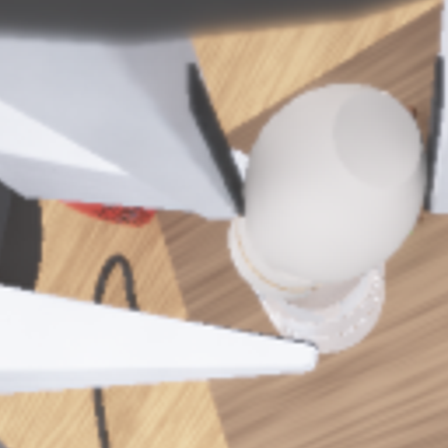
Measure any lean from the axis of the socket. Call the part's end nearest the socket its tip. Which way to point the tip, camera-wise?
Toward the camera.

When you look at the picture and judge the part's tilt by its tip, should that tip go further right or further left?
The tip should go further right.

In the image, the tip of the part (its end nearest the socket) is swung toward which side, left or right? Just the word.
left

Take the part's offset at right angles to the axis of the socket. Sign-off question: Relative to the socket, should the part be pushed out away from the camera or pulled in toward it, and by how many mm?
Out away from the camera, 3.2 mm

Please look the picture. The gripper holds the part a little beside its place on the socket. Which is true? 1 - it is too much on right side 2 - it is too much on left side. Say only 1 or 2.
2

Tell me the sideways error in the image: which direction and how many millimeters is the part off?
Left, 6.1 mm
